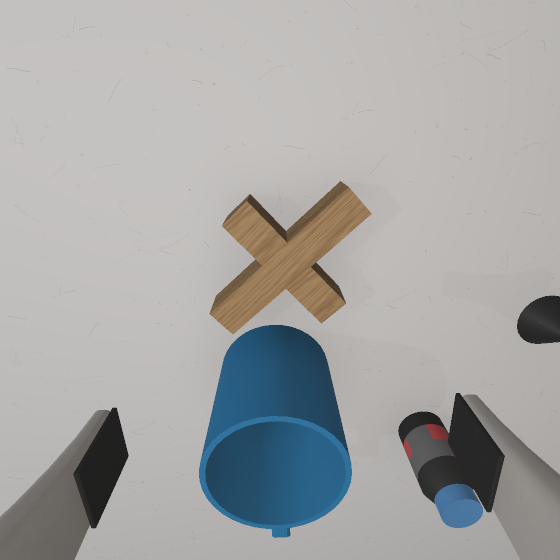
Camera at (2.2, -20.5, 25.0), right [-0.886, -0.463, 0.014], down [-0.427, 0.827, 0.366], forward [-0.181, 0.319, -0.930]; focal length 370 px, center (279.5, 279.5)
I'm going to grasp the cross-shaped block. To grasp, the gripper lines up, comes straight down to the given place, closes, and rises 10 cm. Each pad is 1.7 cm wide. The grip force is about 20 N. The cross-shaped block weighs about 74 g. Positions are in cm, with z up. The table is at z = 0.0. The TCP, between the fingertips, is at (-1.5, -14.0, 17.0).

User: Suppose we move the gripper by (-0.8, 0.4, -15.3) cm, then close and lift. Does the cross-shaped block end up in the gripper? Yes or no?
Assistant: Yes

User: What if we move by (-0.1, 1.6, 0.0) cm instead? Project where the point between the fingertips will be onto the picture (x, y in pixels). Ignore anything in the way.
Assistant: (262, 465)

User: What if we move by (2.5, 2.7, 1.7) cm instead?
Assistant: (144, 515)
